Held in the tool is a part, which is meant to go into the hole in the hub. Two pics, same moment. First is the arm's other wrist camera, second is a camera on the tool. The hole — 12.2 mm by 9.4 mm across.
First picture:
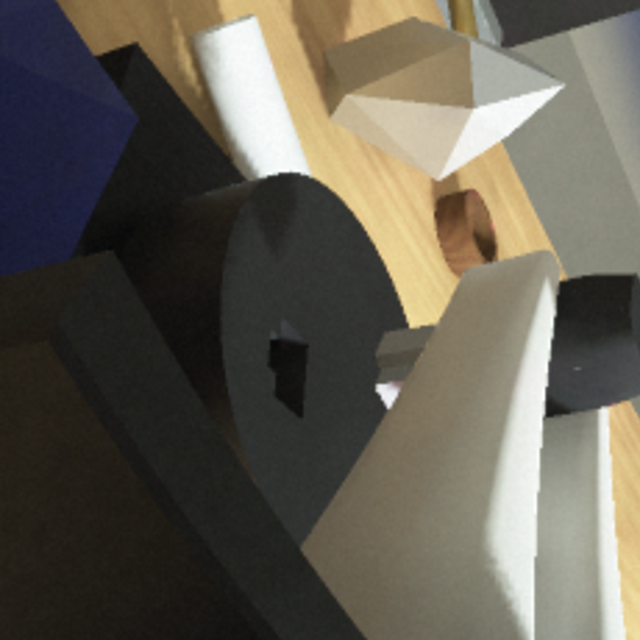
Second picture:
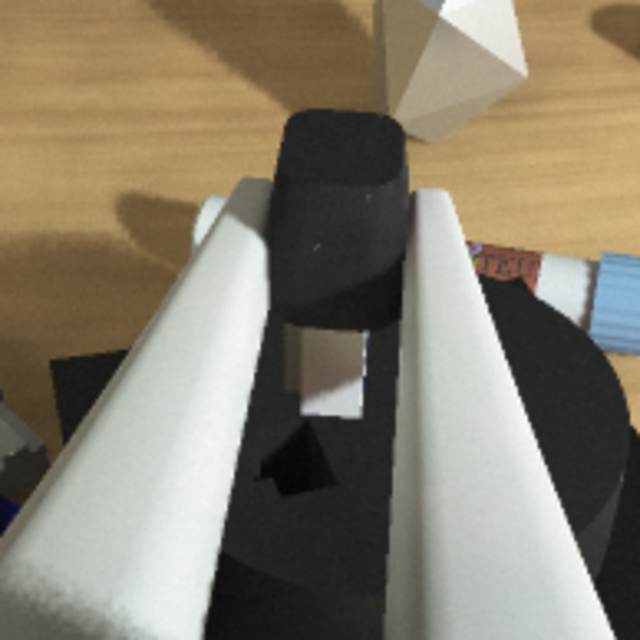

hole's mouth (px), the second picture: (294, 456)
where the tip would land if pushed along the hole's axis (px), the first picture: (308, 392)
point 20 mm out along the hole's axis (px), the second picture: (293, 337)
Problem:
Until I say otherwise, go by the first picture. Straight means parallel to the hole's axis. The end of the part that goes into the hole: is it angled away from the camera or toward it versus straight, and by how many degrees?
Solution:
Away from the camera, 2°
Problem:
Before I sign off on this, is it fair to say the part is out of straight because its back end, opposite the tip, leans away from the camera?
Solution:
No
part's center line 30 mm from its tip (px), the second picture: (340, 179)
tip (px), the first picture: (394, 376)
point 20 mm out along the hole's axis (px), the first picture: (427, 341)
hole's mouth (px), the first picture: (292, 368)
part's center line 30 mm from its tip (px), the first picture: (613, 337)
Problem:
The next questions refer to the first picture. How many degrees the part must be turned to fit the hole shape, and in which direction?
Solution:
23° counterclockwise
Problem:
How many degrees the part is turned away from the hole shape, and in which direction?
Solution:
23° clockwise
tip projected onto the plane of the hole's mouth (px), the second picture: (334, 456)
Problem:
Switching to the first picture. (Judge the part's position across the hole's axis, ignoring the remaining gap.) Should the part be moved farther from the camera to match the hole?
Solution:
No
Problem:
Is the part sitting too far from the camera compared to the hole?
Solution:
Yes
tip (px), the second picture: (335, 380)
